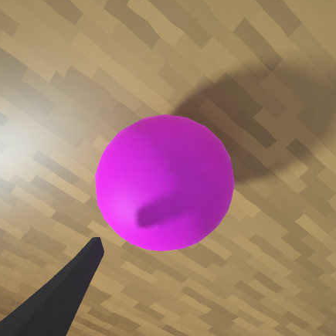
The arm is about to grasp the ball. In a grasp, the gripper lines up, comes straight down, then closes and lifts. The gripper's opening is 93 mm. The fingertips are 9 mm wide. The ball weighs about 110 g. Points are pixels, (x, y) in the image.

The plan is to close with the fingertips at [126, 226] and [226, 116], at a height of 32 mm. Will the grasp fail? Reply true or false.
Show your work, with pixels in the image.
Way in: clear.
The fingers overlap it by 40 mm from their tips.
Width at the pads: 71 mm
Once gripped, the pads press on it head-on.
Weight: about 110 g
Center of mass: [168, 181], 1 mm horizontally from the middle of where it's gripped
The pads can hold that.
Answer: false
